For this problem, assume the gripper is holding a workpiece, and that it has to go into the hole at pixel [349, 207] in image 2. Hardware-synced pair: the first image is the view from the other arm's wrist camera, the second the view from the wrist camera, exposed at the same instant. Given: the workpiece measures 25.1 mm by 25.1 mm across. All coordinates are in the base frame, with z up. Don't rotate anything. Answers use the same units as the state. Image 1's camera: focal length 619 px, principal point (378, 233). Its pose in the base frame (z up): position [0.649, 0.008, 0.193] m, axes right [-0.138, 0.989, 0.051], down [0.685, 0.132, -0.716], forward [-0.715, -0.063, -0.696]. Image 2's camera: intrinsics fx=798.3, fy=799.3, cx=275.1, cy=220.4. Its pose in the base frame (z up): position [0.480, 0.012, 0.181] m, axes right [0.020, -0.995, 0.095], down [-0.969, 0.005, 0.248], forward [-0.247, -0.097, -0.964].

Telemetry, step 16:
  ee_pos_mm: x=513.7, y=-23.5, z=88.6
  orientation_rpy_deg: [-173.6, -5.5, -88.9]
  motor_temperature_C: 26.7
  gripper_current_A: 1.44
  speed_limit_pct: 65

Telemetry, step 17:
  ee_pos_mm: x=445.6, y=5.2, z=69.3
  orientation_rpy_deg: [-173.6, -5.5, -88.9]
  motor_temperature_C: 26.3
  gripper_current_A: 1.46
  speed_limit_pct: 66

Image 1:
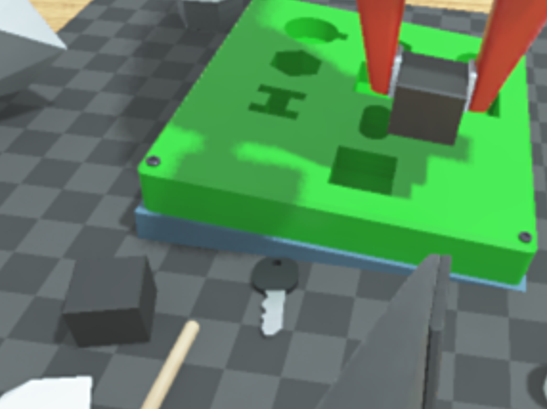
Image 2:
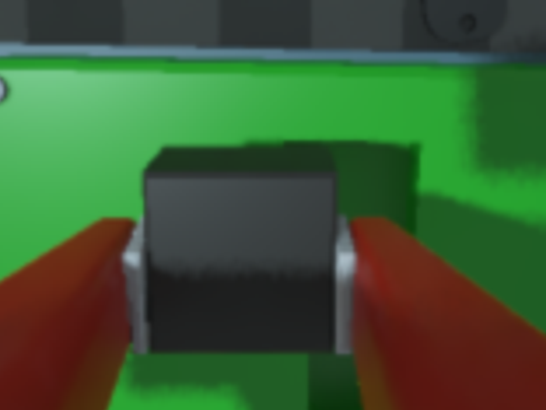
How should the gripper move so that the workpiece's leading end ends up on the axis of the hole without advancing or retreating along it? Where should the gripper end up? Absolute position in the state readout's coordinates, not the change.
x=441.1, y=-14.0, z=71.1
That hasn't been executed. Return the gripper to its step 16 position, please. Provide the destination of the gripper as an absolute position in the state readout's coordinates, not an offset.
x=513.7, y=-23.5, z=88.6
